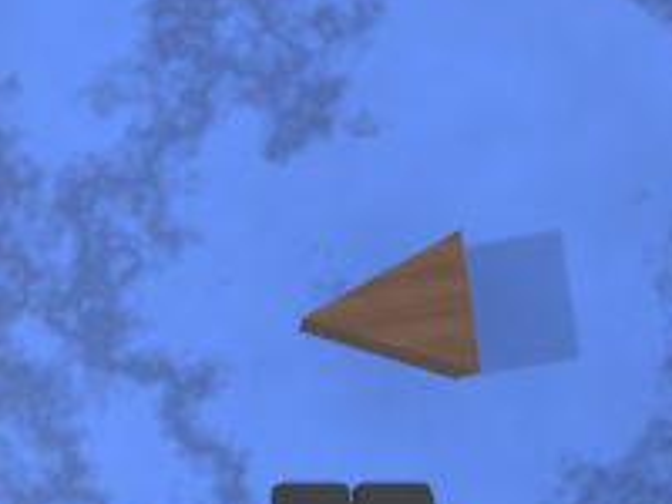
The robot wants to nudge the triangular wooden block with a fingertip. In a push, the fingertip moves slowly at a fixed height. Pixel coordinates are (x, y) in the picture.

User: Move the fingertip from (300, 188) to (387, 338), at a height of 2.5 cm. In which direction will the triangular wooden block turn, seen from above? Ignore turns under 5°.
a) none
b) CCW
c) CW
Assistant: b
